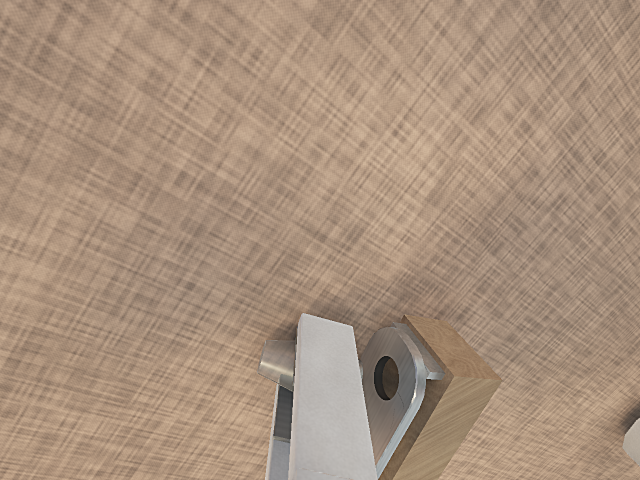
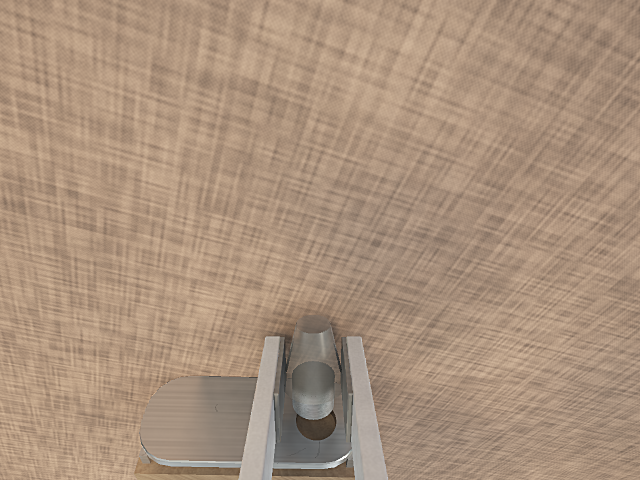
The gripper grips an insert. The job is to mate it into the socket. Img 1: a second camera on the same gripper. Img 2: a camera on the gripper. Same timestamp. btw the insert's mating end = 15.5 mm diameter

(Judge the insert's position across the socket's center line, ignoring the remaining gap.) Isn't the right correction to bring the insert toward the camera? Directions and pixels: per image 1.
Yes
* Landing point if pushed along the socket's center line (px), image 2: [311, 421]
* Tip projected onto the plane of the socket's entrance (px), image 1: [384, 382]
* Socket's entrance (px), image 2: [316, 420]
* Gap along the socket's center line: 12.7 mm
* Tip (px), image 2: [313, 404]
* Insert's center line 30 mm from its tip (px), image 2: [313, 336]
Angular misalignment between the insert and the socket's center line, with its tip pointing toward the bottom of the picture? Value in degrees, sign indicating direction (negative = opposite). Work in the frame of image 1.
9
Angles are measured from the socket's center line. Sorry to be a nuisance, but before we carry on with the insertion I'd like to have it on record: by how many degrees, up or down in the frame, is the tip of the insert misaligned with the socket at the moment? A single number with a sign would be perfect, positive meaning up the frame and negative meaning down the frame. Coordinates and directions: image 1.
-9°
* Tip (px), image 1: [355, 380]
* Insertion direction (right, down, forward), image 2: [-0.05, 0.77, 0.64]
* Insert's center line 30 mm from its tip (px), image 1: [275, 360]
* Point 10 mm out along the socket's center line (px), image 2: [317, 407]
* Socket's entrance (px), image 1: [385, 377]
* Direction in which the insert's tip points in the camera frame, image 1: [0.95, 0.28, 0.11]
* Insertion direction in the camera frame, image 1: [0.90, 0.19, 0.40]
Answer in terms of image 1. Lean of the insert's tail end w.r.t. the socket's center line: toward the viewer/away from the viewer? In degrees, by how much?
Away, 15 degrees
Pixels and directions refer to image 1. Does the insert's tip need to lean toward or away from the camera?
It needs to lean away from the camera.
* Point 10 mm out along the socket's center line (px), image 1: [363, 376]
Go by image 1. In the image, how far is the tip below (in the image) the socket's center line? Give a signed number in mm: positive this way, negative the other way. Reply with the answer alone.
1.6
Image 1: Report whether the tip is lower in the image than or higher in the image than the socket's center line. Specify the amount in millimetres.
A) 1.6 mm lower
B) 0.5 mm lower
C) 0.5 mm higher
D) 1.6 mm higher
A
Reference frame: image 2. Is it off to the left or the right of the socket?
left
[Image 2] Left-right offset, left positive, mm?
1.6 mm
